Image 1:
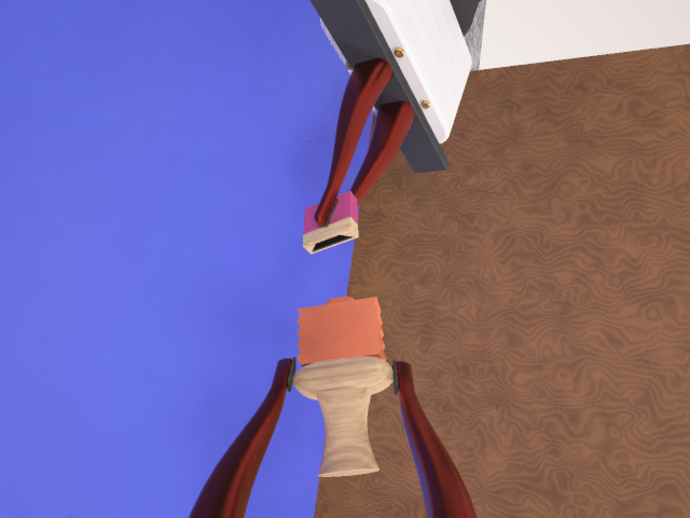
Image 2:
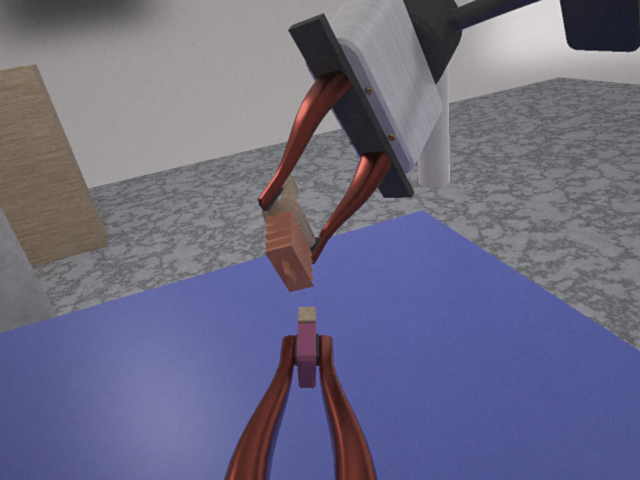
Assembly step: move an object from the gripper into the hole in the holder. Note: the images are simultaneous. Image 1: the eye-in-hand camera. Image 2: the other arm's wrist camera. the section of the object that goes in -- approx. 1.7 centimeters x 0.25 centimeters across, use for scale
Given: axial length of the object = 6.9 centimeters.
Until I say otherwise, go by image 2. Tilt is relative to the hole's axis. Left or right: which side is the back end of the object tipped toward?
Left

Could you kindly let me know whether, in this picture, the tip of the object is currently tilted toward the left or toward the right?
The tip is tilted toward the right.

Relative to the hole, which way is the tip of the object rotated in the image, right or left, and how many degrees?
Right, 3.5 degrees

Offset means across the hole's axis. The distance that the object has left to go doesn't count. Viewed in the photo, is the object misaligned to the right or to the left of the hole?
Left
